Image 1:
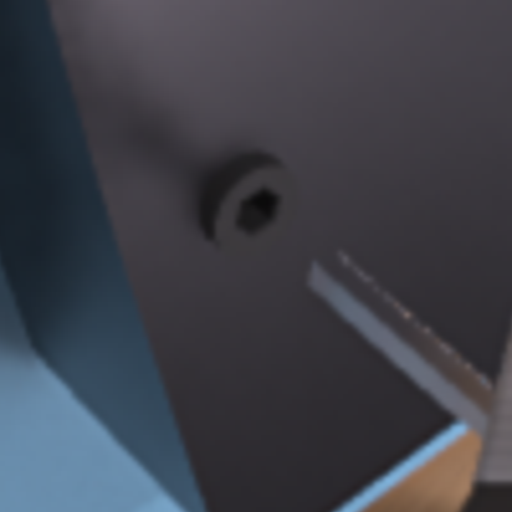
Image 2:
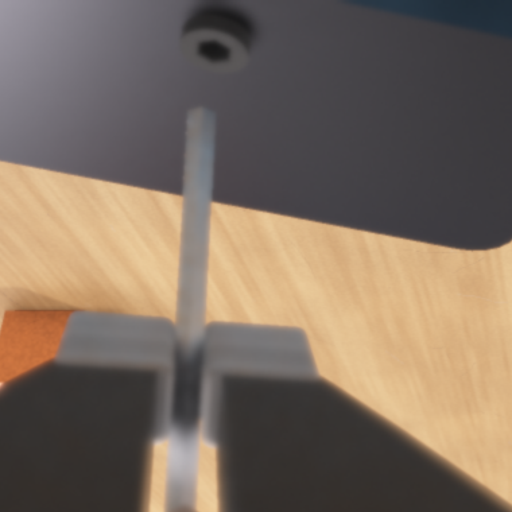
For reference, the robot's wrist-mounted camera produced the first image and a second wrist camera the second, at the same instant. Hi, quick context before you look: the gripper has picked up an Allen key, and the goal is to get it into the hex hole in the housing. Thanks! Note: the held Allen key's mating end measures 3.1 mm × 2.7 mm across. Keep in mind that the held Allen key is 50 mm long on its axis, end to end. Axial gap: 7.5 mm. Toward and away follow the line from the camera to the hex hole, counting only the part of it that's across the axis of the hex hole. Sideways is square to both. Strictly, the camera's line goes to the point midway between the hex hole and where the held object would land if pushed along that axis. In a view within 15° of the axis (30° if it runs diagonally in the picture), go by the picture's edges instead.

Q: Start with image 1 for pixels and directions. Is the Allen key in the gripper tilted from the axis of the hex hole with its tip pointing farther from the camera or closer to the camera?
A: farther
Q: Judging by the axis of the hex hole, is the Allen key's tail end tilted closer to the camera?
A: yes
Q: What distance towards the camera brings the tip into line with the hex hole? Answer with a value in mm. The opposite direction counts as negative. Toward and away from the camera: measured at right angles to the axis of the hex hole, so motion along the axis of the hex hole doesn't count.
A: +0.1
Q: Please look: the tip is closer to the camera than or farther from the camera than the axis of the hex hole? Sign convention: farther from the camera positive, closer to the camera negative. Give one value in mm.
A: +0.1
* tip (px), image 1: (326, 270)
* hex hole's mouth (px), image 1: (258, 212)
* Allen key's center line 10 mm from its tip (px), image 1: (411, 346)
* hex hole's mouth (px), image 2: (213, 52)
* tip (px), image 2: (201, 115)
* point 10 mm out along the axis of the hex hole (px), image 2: (197, 135)
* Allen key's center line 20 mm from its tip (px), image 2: (192, 291)
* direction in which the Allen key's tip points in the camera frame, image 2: [-0.01, -0.92, 0.39]
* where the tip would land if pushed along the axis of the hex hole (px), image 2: (213, 52)
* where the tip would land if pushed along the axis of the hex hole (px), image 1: (259, 211)
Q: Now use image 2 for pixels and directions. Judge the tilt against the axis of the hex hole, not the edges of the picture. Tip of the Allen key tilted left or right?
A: Left
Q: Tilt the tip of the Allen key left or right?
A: Right
